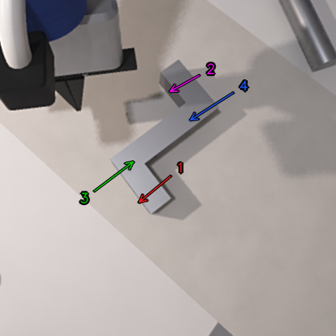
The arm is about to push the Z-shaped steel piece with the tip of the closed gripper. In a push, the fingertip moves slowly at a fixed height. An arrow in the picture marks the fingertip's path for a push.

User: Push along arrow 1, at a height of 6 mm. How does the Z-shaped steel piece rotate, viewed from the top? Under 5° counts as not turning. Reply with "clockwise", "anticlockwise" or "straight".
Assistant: clockwise
